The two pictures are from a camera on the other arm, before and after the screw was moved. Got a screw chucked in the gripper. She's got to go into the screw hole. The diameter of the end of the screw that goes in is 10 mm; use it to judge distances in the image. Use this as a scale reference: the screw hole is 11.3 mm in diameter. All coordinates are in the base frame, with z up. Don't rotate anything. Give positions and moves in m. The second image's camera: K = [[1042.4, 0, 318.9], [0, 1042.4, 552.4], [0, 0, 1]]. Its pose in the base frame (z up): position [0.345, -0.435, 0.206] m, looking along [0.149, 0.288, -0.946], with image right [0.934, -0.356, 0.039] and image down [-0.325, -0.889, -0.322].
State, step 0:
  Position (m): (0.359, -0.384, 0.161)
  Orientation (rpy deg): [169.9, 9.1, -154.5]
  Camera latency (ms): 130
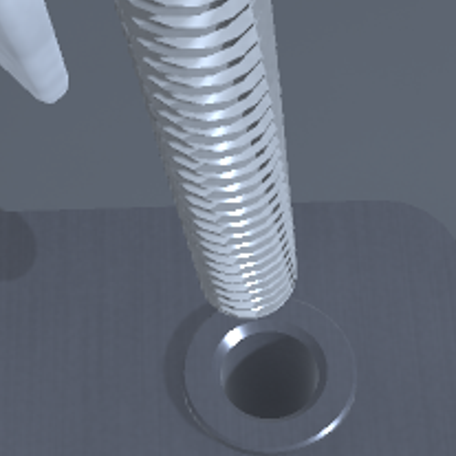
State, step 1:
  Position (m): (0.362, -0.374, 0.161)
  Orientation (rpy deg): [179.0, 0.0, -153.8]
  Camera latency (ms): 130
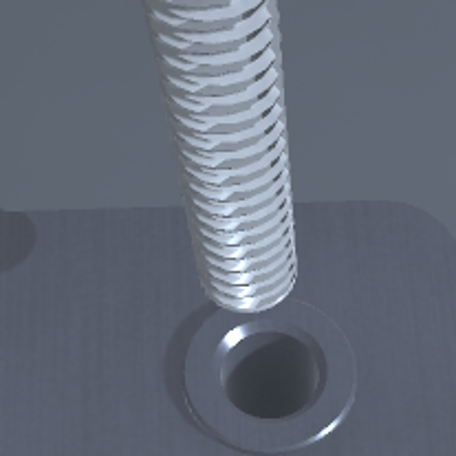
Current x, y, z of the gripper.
(0.362, -0.374, 0.161)
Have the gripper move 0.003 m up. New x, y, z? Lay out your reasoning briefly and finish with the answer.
Now at (0.362, -0.374, 0.161)
Move by (0.000, 0.000, 0.003)
x: 0.362 + 0.000 = 0.362
y: -0.374 + 0.000 = -0.374
z: 0.161 + 0.003 = 0.164
Final answer: (0.362, -0.374, 0.164)
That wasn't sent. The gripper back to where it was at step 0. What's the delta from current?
(-0.003, -0.010, 0.000)
